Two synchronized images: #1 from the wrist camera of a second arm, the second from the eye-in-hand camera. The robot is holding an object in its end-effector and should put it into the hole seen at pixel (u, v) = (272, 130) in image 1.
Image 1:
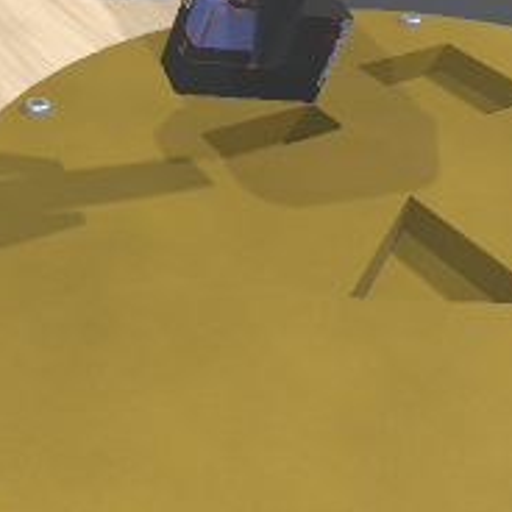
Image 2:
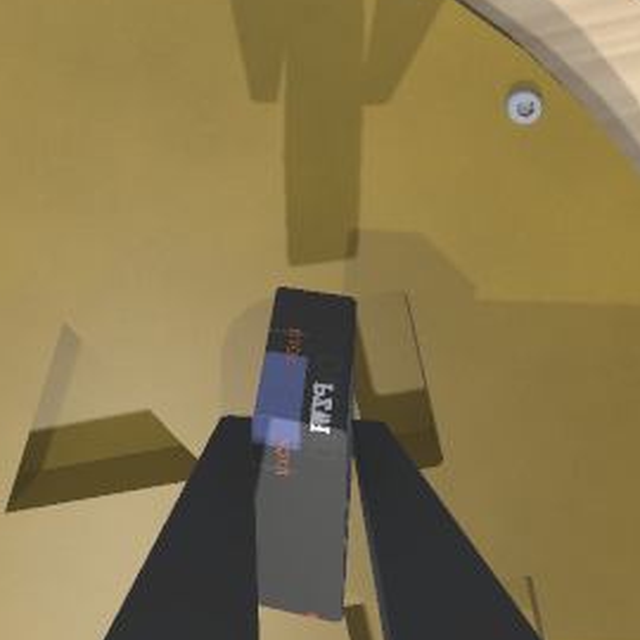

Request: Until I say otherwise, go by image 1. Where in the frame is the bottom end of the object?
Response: (238, 80)
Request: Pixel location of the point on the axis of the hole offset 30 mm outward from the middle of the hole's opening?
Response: (285, 22)
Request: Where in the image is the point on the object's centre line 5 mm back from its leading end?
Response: (245, 62)
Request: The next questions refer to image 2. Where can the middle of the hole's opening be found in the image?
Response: (389, 384)
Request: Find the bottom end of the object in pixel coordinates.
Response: (314, 380)
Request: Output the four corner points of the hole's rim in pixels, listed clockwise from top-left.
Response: (333, 301), (405, 288), (444, 465), (373, 477)
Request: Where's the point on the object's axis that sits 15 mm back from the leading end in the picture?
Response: (305, 467)
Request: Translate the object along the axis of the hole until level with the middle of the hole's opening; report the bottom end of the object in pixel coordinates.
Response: (302, 289)
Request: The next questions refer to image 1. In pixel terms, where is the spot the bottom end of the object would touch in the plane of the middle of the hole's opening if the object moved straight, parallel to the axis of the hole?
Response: (228, 176)
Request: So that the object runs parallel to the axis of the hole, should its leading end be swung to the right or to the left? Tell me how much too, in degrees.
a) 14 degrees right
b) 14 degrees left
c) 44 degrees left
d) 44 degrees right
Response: a
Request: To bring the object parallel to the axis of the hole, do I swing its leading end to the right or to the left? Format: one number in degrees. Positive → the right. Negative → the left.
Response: +14
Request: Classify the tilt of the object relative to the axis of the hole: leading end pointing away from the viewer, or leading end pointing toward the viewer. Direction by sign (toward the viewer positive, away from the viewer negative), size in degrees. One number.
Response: -5
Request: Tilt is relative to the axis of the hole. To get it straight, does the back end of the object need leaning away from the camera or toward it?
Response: Away from the camera
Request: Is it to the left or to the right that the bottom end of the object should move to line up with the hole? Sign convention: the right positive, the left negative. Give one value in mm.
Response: +9.3
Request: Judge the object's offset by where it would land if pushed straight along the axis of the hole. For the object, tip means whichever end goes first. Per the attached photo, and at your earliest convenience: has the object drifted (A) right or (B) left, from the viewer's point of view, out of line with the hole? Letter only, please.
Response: B
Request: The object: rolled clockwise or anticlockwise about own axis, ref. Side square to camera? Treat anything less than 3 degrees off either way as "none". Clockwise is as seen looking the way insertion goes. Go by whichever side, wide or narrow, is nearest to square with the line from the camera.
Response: anticlockwise
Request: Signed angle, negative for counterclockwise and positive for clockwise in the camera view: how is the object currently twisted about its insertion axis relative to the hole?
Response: 13°
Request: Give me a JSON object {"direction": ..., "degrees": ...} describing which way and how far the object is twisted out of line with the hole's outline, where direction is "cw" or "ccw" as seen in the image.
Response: {"direction": "cw", "degrees": 13}
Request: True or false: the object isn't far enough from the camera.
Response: True
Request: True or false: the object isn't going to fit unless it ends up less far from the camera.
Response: False
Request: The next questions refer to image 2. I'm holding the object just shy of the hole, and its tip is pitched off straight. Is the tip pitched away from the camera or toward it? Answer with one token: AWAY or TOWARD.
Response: TOWARD
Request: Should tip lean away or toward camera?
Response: away
